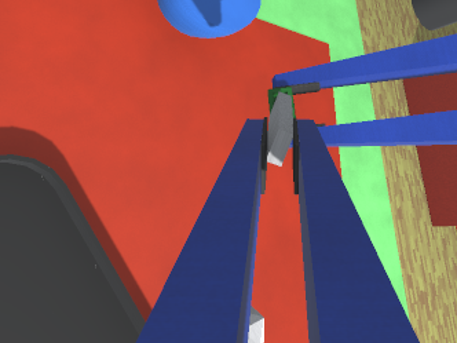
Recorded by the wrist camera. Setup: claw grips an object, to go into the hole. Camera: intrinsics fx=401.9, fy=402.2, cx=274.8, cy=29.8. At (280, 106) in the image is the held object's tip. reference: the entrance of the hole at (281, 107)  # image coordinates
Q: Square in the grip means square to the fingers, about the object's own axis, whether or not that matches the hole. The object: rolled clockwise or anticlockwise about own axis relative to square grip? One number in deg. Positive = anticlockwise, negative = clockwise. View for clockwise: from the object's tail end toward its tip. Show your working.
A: Across its tip, its midline runs from (274, 104) to (286, 108)
Square in the fingers, that would run from (273, 106) to (286, 106)
So it's rolled about 20° clockwise
Final answer: -20

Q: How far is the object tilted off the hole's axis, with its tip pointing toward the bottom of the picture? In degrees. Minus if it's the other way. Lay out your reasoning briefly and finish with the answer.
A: Tip at (280, 106)
30 mm back along its center line: (279, 136)
If it were straight, that would be at (274, 91)
The difference has a component of 43.2 px toward the bottom of the picture
At about 2.89 px/mm, that's 43.2 / 2.89 = 14.9 mm
Its tail end leans asin(14.9 / 30) = 30° that way, so its tip points toward the top of the picture
Final answer: -30

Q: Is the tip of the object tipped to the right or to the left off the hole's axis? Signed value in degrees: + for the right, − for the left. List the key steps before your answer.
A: Tip at (280, 106)
30 mm back along its center line: (279, 136)
If it were straight, that would be at (274, 91)
The difference has a component of 4.3 px to the right
At about 2.85 px/mm, that's 4.3 / 2.85 = 1.5 mm
Its tail end leans asin(1.5 / 30) = 3° that way, so its tip points to the left
Final answer: -3

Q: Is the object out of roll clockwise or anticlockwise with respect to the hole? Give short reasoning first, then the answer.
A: Across its tip, its midline runs from (274, 104) to (286, 108)
Matched to the hole, that would run from (273, 107) to (286, 105)
So it's rolled about 28° clockwise
Final answer: Clockwise
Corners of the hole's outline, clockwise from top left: (272, 93), (287, 91), (290, 121), (275, 123)
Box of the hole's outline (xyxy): [272, 91, 290, 123]
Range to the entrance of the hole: 17.6 cm

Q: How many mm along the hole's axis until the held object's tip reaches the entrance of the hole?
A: Hard to tell from nearly end-on: about 0 to 7 mm. A look from the side would help.
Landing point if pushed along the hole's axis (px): (280, 107)
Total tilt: 30 degrees
